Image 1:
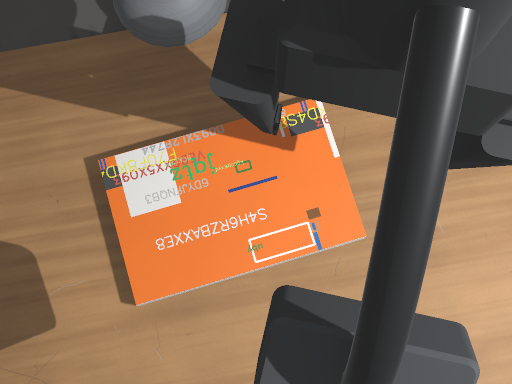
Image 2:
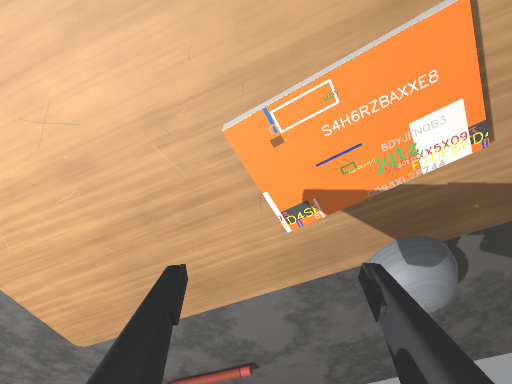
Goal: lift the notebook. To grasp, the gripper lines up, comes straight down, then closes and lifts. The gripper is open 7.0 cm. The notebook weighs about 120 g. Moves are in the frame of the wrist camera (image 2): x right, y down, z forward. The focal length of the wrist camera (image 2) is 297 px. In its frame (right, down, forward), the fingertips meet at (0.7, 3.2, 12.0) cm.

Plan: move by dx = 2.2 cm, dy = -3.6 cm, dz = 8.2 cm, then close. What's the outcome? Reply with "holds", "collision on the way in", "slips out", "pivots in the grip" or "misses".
collision on the way in

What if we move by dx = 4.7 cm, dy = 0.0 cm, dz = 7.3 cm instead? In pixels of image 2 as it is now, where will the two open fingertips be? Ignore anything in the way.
(286, 241) and (393, 240)

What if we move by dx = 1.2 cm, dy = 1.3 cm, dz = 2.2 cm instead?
(222, 285) and (368, 284)
